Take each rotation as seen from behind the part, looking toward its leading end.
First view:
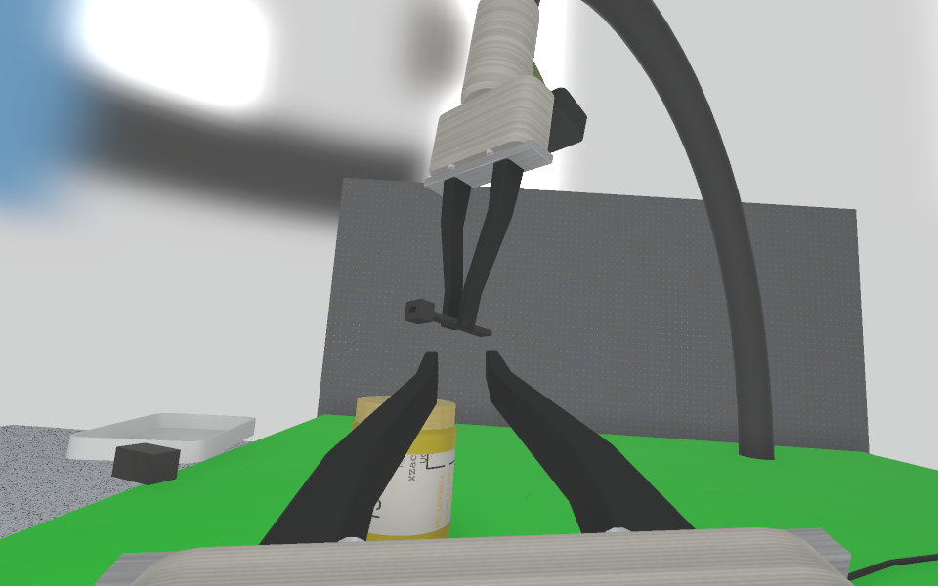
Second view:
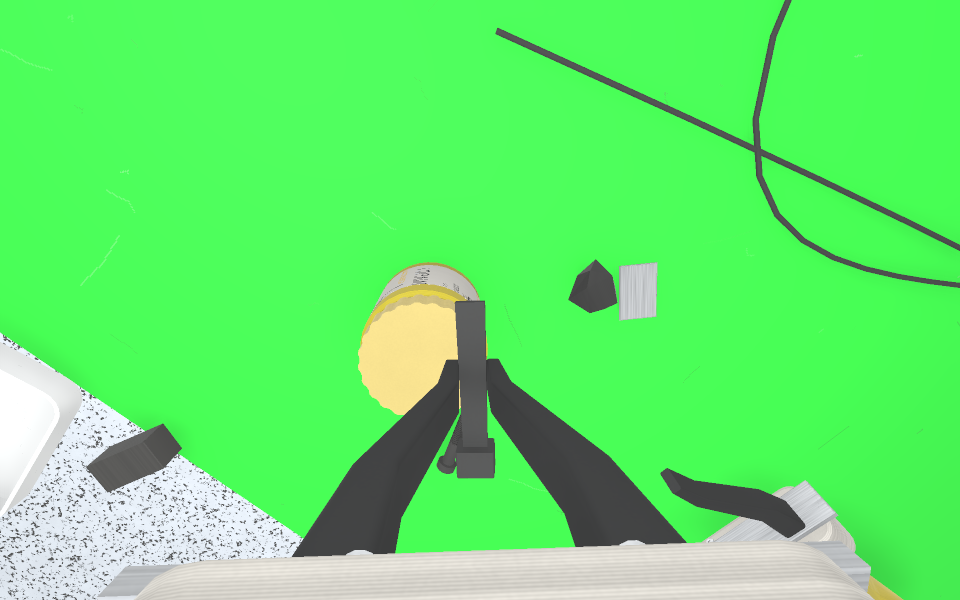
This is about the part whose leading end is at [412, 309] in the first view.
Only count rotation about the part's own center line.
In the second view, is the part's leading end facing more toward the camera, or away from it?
Away
